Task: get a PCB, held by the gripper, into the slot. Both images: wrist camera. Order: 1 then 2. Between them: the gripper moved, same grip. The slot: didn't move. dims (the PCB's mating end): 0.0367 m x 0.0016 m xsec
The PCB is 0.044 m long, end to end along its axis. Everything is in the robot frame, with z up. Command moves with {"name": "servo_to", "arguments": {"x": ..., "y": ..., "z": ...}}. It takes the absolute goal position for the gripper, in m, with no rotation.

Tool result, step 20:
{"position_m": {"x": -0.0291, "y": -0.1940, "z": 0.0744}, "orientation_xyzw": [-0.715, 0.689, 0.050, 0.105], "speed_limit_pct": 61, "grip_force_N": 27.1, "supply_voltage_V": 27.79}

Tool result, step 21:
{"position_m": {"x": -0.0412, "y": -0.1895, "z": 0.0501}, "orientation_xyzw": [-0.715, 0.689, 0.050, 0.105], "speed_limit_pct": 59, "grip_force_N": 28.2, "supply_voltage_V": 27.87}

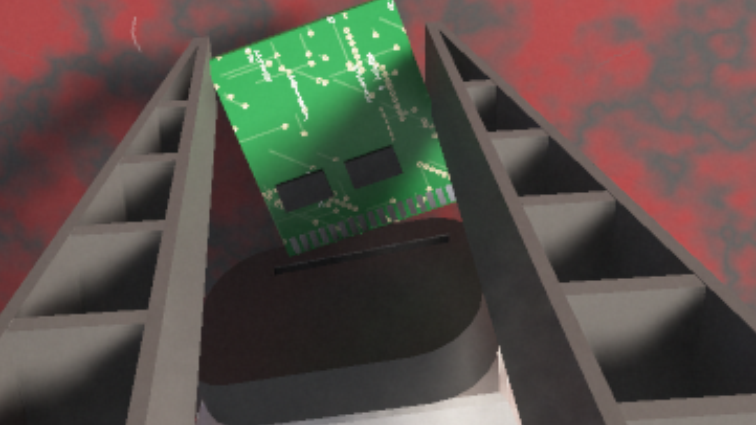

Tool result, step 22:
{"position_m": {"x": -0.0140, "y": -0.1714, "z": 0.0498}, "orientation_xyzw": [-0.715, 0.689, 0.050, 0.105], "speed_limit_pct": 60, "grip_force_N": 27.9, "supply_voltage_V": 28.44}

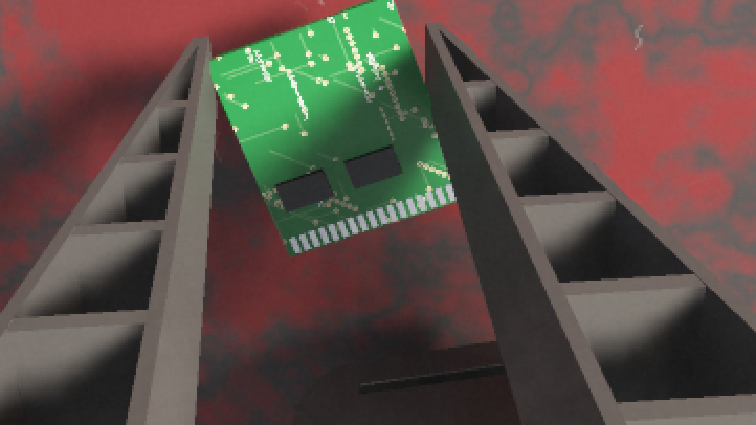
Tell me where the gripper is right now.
{"x": -0.0140, "y": -0.1714, "z": 0.0498}

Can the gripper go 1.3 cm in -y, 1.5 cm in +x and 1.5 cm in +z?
{"name": "servo_to", "arguments": {"x": 0.0010, "y": -0.1844, "z": 0.0648}}

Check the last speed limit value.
60%

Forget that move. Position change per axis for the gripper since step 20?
{"x": 0.0151, "y": 0.0226, "z": -0.0246}
